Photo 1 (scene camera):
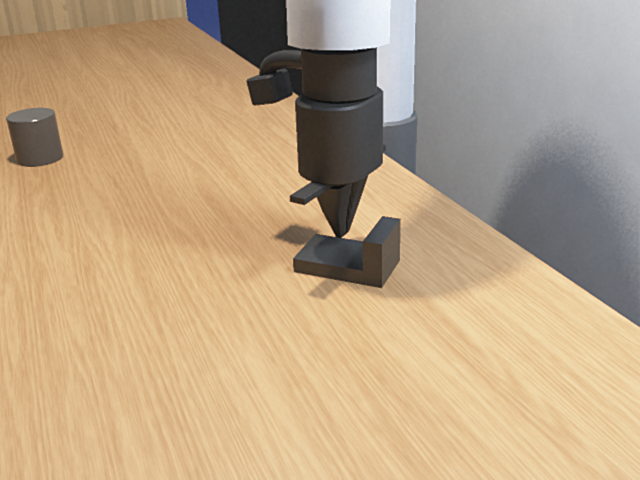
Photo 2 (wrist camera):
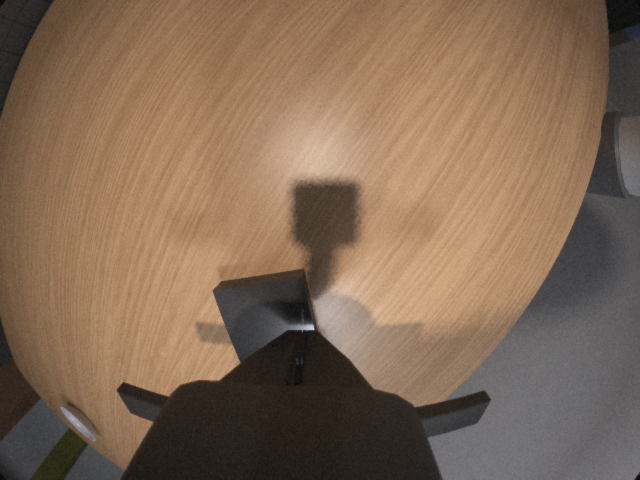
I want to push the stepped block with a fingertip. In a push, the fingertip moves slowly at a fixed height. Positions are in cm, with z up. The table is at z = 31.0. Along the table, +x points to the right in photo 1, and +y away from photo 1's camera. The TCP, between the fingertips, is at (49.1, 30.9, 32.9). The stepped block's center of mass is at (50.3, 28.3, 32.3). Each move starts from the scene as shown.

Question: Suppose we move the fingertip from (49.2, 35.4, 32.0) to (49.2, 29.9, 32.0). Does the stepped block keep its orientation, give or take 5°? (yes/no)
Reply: no

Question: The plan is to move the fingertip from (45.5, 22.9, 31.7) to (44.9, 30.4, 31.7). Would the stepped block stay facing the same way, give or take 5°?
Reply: No

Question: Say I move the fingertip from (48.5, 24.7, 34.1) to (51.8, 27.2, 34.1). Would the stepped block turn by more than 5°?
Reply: Yes.

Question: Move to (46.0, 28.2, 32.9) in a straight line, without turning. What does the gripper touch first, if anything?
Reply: Nothing

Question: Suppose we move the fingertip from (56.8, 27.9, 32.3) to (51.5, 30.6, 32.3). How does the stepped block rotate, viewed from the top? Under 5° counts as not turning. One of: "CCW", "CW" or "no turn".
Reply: CCW

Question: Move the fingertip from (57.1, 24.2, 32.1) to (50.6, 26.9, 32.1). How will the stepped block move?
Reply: It slides, and turns clockwise by about 10° (seen from above).

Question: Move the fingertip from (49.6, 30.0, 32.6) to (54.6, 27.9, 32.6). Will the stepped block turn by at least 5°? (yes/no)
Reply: yes

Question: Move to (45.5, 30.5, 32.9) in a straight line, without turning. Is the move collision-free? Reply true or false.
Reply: true

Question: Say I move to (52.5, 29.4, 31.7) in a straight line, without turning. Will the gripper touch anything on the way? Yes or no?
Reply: Yes

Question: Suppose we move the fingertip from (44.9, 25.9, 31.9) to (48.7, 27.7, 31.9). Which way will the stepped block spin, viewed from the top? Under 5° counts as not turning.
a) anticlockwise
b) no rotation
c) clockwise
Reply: c
